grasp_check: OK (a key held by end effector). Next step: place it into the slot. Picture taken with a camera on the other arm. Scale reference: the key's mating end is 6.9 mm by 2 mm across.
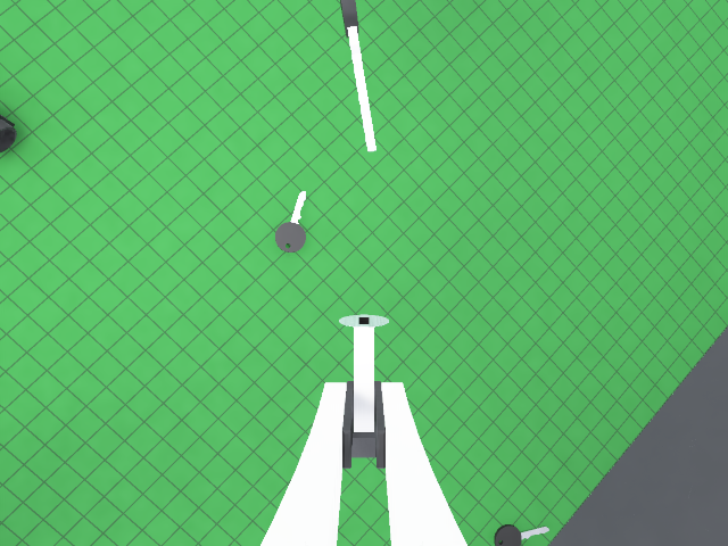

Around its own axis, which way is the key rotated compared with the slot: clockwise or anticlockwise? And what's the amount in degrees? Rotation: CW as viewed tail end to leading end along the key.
1° clockwise

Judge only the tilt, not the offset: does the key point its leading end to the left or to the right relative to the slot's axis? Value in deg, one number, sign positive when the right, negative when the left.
10

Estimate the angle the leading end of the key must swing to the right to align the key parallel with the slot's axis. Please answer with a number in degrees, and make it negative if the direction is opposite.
-10

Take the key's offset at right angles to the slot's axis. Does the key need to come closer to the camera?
No.
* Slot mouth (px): [363, 320]
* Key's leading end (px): [372, 151]
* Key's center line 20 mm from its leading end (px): [357, 63]
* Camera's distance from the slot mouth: 12.0 cm
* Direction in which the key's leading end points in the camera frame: [0.17, 0.98, 0.14]

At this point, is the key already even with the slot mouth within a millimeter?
No
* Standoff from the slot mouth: 42.0 mm
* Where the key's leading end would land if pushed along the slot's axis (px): [371, 323]
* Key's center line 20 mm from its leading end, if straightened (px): [372, 62]
